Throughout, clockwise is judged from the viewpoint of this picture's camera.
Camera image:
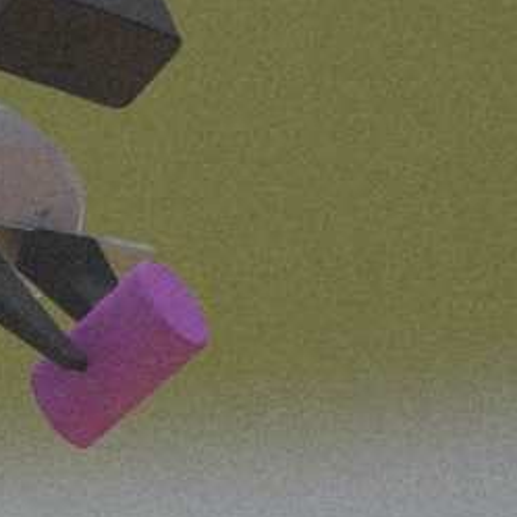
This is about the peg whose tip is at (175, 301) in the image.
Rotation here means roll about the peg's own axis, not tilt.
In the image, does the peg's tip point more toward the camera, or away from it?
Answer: toward

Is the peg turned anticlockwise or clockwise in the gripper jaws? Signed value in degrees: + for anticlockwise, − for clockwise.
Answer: +16
